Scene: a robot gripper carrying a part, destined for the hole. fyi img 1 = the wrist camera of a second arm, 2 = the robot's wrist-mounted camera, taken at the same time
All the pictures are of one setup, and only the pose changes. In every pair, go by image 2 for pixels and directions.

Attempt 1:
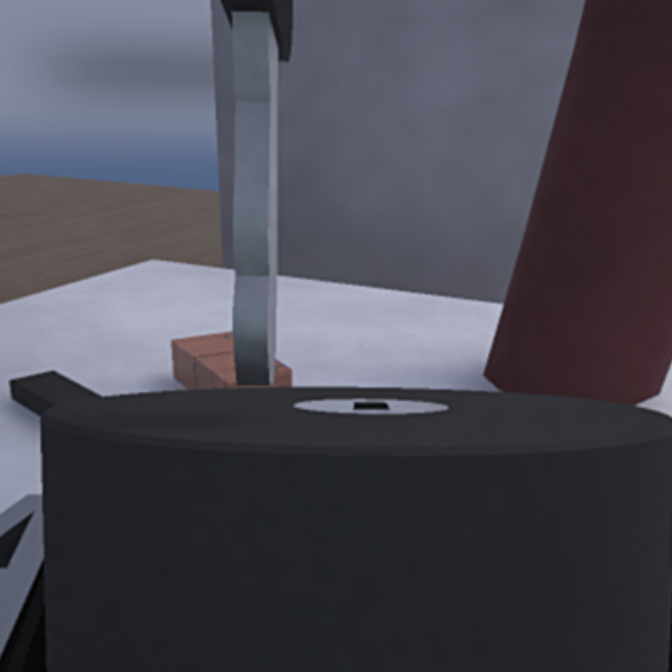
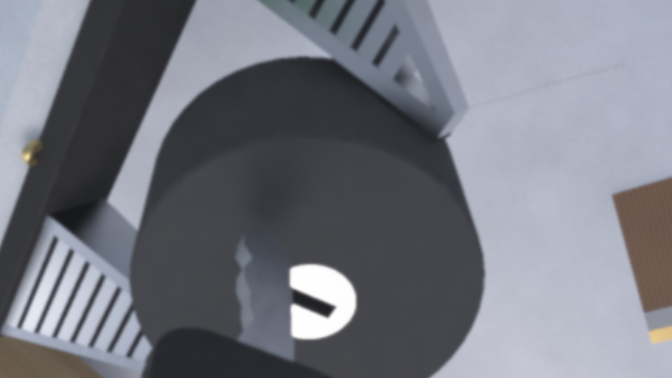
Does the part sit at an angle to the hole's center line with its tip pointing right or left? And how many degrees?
1 degree left
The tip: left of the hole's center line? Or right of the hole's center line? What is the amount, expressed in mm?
6.9 mm left
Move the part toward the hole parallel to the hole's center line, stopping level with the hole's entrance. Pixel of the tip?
(262, 226)

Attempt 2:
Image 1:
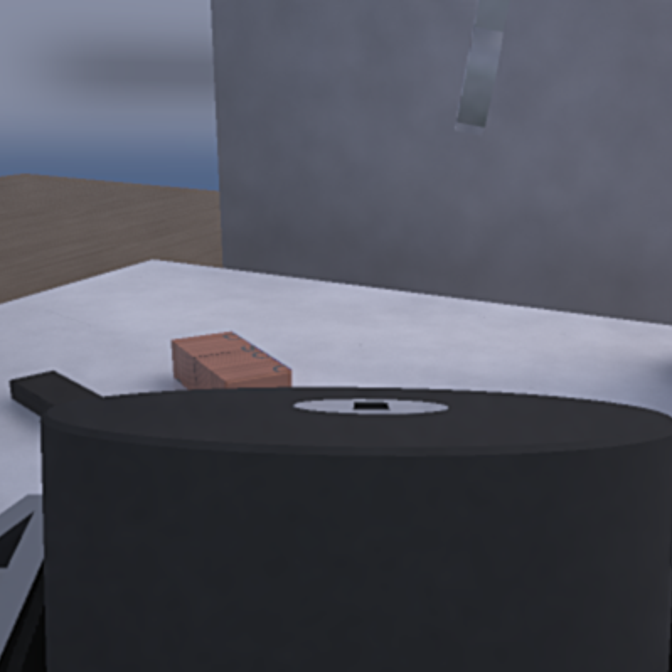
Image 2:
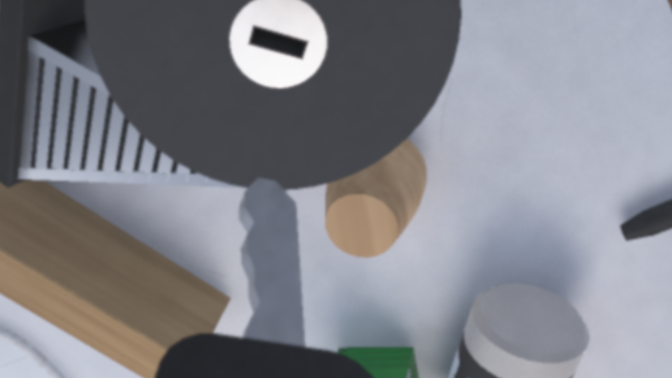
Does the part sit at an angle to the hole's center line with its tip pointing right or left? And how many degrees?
2 degrees left
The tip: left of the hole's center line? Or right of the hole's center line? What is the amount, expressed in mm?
2.0 mm left
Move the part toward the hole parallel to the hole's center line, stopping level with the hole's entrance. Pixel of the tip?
(265, 93)

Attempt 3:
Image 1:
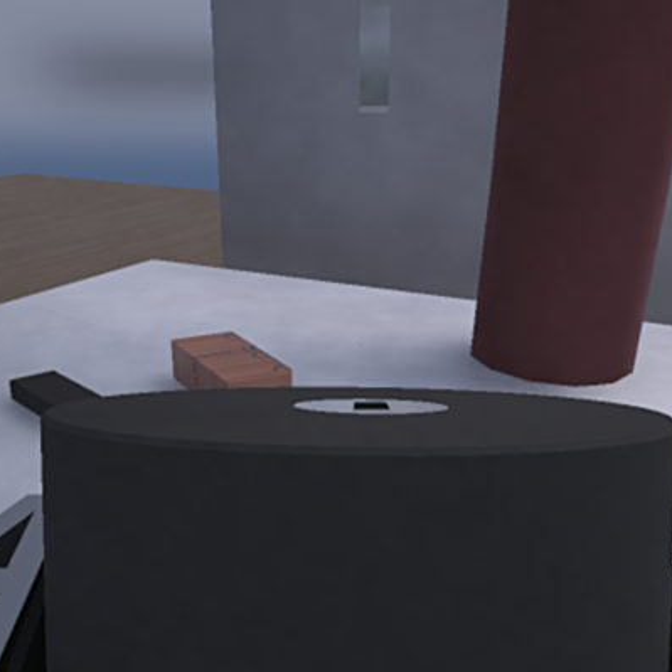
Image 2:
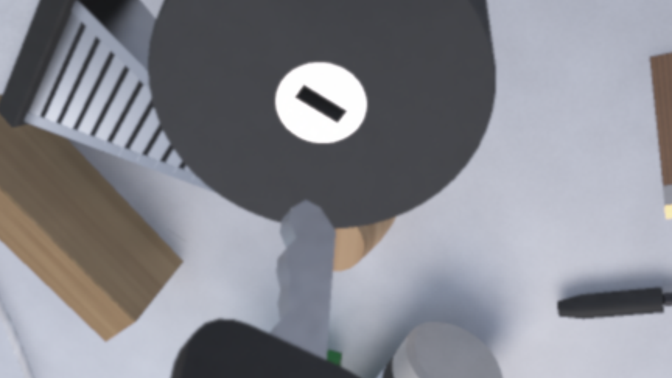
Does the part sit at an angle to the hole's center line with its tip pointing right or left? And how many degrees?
0 degrees
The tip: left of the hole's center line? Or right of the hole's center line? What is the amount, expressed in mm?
0.0 mm
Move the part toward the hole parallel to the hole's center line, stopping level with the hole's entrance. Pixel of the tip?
(321, 103)
